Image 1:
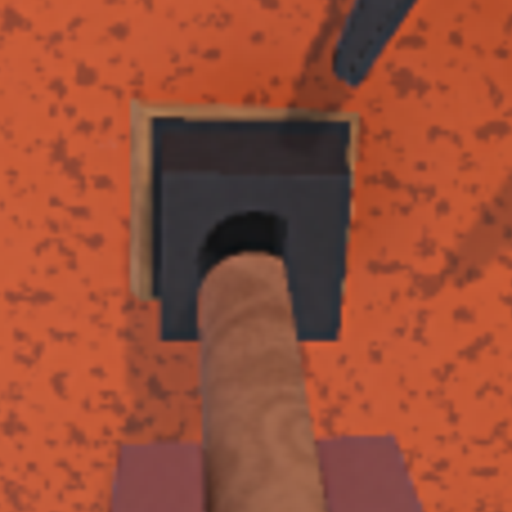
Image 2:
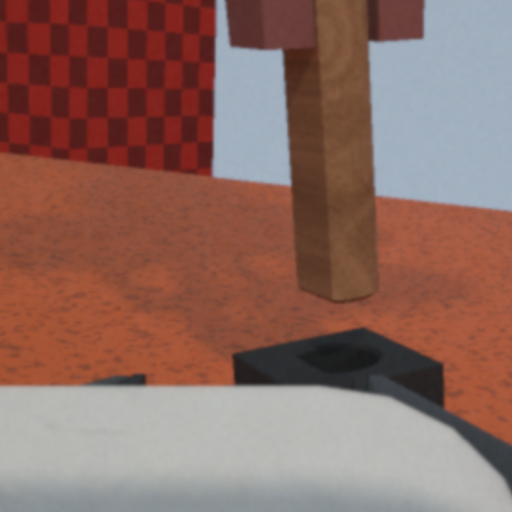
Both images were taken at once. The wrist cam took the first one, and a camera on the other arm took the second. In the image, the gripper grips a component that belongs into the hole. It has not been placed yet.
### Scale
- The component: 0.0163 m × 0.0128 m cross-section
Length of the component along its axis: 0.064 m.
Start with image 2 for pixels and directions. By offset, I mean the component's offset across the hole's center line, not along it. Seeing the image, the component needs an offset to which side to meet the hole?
The left

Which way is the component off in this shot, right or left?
It's off to the right.
